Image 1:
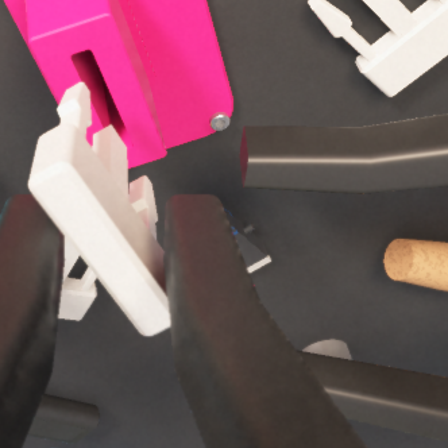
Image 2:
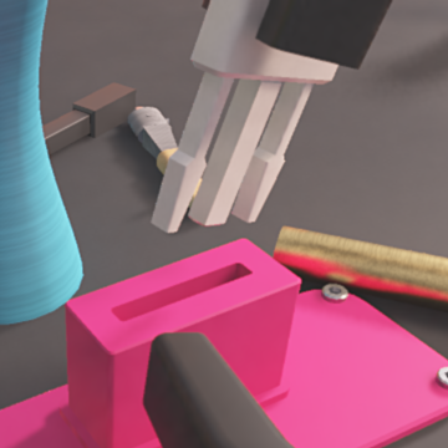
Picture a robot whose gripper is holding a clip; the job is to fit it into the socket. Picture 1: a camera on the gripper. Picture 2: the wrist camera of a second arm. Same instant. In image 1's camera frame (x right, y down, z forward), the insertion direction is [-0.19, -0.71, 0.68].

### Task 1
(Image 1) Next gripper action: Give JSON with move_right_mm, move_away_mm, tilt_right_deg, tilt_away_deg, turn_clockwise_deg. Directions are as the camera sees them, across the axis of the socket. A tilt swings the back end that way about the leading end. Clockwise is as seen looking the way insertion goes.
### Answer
{"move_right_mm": 0.0, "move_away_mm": 3.4, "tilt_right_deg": 4, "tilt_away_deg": 20, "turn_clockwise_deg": 12}
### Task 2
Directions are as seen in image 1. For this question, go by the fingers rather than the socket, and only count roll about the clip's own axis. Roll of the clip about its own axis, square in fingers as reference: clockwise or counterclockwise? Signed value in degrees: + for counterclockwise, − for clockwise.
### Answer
+32
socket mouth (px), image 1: (104, 104)
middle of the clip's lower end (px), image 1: (110, 140)
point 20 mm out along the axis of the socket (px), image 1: (115, 169)
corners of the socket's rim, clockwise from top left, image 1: (69, 55), (90, 48), (134, 147), (115, 153)
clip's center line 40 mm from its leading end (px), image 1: (108, 247)
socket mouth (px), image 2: (182, 290)
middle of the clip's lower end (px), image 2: (205, 221)
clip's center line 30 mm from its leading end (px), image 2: (270, 57)
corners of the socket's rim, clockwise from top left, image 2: (108, 309), (239, 261), (254, 273), (121, 322)
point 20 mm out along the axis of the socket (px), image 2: (190, 201)
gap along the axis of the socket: 15 mm
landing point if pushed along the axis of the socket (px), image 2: (199, 287)
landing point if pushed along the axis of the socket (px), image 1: (101, 92)
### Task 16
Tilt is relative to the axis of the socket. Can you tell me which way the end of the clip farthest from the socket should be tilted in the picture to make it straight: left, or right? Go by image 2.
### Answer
Left
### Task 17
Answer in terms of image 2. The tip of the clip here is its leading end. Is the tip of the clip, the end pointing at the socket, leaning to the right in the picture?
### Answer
No
